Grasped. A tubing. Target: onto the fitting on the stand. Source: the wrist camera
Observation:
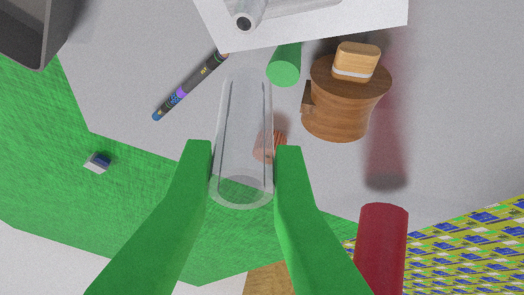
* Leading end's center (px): [247, 89]
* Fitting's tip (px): [243, 23]
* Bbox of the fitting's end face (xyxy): [232, 12, 255, 34]
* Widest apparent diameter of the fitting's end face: 25 px
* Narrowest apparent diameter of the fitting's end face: 20 px
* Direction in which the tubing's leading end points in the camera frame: [0.04, -0.75, 0.66]
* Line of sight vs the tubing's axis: 34 degrees
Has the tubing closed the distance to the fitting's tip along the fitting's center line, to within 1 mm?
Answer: No
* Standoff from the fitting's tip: 2.6 cm
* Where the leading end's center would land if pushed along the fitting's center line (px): [264, 39]
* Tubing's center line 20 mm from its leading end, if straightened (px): [231, 136]
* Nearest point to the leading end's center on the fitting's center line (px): [223, 73]
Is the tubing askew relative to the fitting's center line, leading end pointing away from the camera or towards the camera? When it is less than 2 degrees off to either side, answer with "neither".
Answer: Away
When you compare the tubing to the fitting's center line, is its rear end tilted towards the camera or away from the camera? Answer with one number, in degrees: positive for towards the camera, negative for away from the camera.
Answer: 16
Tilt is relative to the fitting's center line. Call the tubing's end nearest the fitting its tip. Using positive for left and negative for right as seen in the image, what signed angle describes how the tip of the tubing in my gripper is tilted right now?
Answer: 8°
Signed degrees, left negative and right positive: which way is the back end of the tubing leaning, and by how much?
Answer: +8°
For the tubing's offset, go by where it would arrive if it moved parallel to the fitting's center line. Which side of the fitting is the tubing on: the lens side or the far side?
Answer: the far side
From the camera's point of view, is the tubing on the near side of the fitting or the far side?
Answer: The far side.
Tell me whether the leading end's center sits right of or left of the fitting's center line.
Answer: Right
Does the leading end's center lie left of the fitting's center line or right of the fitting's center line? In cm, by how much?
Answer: 0.9 cm right
